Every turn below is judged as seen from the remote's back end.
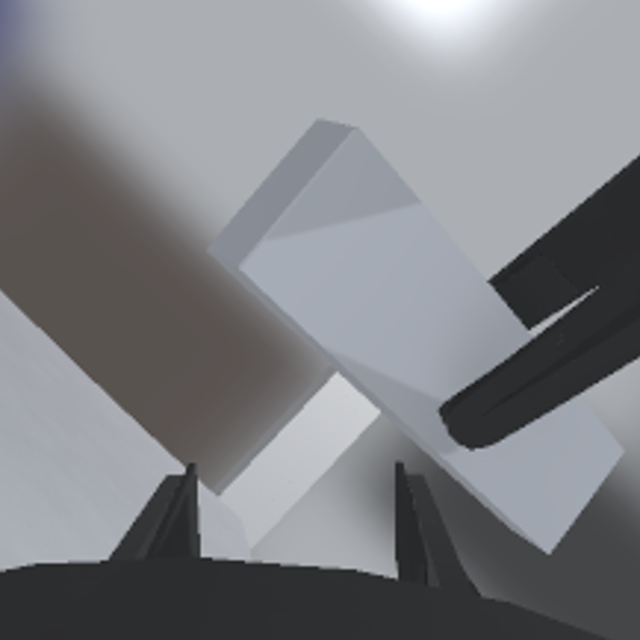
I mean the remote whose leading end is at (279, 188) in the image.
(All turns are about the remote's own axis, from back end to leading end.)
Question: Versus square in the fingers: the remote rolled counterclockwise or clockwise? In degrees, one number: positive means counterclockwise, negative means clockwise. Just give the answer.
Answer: -30
